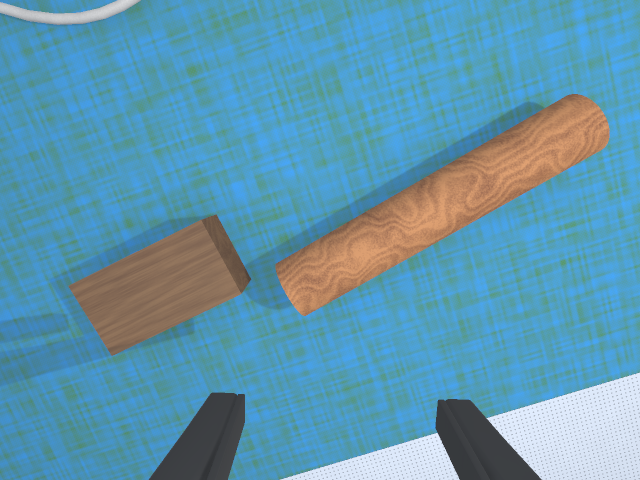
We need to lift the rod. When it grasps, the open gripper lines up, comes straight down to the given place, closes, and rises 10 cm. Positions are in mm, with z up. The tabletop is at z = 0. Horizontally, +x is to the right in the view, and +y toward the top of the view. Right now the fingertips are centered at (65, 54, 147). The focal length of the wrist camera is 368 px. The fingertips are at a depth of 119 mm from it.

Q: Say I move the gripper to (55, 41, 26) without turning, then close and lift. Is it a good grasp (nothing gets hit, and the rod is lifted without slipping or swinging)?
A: No

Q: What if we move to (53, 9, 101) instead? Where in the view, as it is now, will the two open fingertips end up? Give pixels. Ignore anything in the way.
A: (241, 435) and (374, 438)

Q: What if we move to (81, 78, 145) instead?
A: (294, 336) and (487, 342)

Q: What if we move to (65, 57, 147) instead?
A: (244, 400) and (436, 406)

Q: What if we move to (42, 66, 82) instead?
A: (223, 306) and (349, 309)

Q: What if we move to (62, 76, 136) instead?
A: (241, 331) and (422, 336)

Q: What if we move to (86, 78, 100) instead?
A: (312, 291) and (453, 296)
